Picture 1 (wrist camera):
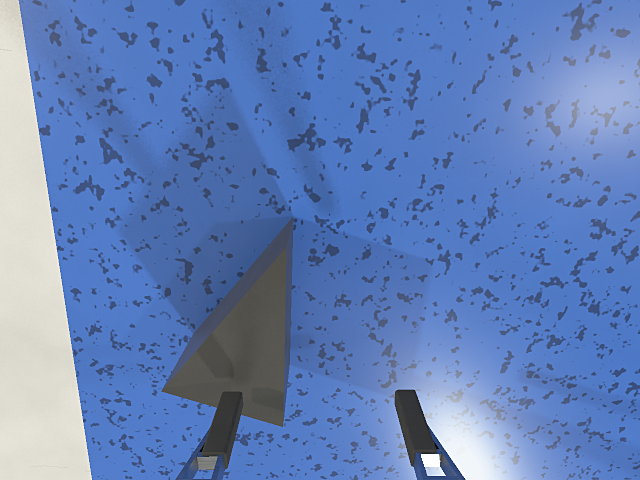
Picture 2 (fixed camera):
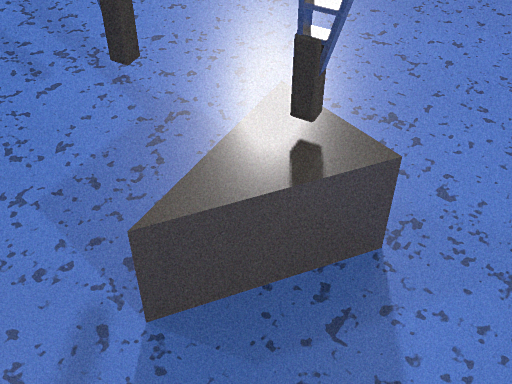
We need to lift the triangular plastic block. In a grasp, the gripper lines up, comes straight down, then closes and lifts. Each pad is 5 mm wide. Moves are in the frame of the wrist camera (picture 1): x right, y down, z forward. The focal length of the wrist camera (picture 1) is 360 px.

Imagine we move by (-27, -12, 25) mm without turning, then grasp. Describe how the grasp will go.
A finger hits the triangular plastic block on the way in.
